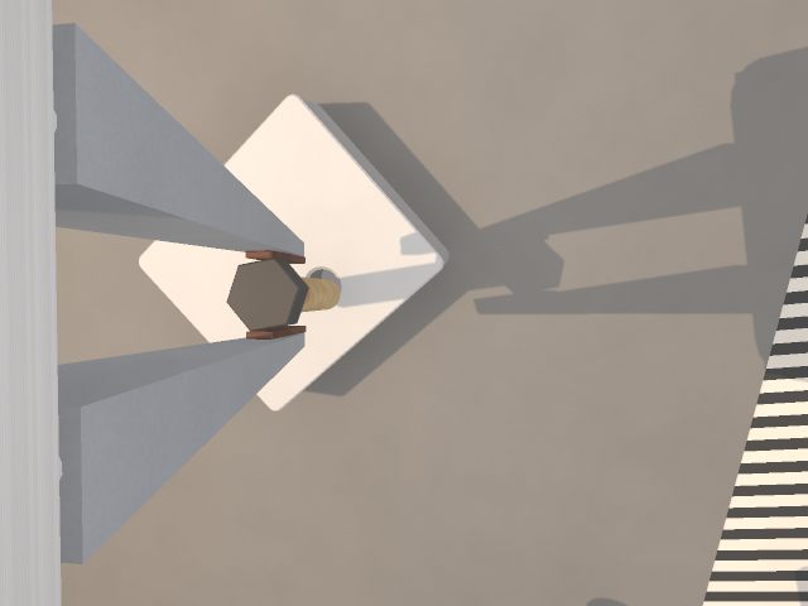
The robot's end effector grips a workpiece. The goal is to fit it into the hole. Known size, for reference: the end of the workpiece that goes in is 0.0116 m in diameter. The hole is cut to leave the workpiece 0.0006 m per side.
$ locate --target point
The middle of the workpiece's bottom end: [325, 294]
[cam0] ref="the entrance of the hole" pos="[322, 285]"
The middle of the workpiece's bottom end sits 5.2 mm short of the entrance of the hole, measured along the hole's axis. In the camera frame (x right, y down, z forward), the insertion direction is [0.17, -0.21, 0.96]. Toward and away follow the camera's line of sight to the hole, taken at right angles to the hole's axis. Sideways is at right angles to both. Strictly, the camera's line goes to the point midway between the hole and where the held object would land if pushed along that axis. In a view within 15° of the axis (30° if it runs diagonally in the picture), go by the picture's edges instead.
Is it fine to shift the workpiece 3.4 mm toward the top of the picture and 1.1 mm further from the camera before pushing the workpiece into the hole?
No. Swing the workpiece's tail end 9 degrees toward the bottom of the picture and 7 degrees further from the camera, pivoting on its tip. Then make that move, and push it straight in.
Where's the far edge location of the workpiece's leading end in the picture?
[312, 301]
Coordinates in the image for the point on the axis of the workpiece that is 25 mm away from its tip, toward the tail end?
[304, 294]
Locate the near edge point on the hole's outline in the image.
[335, 277]
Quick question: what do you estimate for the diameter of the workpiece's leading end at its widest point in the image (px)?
30
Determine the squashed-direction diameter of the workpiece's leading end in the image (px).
29
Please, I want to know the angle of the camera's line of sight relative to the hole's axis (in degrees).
20
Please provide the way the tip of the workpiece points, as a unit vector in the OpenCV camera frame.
[0.15, -0.02, 0.99]
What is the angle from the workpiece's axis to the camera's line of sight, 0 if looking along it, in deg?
16
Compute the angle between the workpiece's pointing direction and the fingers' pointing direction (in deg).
0
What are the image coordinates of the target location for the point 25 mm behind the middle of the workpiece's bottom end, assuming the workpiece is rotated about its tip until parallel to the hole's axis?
[303, 308]
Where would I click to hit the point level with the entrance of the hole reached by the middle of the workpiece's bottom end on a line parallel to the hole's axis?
[329, 292]
